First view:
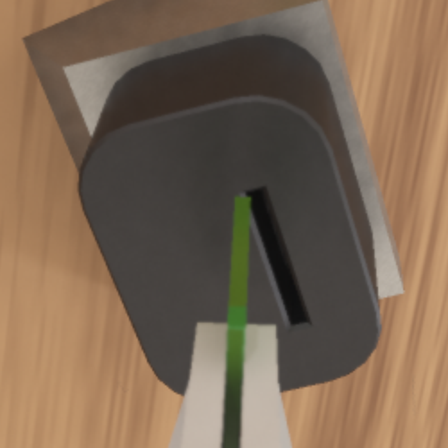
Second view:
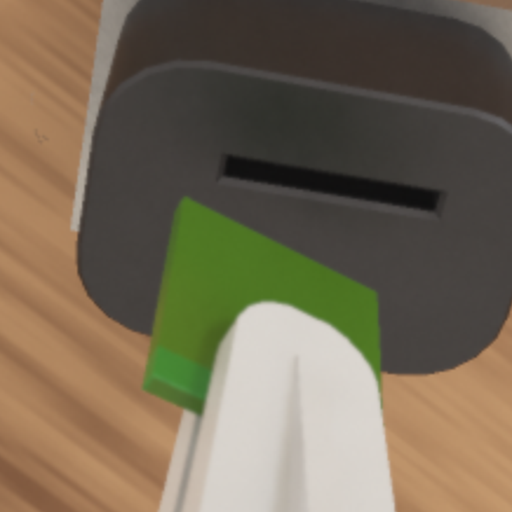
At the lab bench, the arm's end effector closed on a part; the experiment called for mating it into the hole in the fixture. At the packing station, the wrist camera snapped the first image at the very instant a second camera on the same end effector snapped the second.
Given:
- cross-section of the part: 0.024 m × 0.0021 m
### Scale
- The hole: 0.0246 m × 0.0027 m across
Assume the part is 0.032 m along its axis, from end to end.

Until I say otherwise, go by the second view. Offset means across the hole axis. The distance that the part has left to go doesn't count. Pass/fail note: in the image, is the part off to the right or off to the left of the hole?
Off to the left
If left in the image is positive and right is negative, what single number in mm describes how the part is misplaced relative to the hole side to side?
+5.9 mm
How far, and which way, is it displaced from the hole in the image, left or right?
5.9 mm left
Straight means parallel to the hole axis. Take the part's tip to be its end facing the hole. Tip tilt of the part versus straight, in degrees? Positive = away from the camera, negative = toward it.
+2°
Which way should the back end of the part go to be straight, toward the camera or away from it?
Away from the camera, by 2°.
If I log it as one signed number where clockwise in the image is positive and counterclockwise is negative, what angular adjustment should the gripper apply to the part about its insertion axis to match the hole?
-19°
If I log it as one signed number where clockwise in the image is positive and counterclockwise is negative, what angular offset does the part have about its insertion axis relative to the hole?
19°
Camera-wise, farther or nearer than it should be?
Farther
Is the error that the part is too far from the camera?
Yes
